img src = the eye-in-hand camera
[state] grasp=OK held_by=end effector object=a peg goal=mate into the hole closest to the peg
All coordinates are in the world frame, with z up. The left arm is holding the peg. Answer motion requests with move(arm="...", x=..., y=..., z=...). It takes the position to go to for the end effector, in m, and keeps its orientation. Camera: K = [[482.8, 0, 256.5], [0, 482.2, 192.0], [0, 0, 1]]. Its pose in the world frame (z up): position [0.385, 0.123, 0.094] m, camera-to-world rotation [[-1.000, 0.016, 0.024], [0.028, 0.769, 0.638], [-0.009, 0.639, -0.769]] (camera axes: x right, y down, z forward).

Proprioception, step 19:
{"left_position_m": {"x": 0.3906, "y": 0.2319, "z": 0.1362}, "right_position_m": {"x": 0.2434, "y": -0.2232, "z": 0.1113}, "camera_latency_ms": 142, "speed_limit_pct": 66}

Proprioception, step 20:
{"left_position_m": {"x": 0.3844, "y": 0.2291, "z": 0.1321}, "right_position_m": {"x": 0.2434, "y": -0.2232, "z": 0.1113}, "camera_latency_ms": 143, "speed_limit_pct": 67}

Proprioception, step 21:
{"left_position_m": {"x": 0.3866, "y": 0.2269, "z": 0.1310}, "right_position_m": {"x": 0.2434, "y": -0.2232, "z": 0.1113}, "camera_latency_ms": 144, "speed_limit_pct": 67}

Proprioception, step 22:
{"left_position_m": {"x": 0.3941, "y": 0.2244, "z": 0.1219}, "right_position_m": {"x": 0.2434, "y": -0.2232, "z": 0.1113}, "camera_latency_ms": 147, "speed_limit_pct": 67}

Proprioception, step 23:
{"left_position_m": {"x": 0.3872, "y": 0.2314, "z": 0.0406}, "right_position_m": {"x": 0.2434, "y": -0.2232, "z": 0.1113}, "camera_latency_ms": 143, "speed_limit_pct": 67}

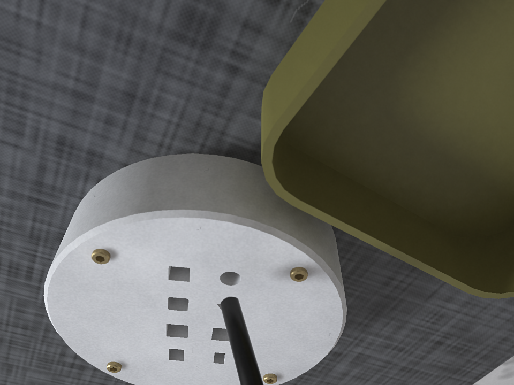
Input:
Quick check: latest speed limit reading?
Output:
67%
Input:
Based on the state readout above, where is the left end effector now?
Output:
{"x": 0.3872, "y": 0.2314, "z": 0.0406}
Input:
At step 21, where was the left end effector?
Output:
{"x": 0.3866, "y": 0.2269, "z": 0.1310}
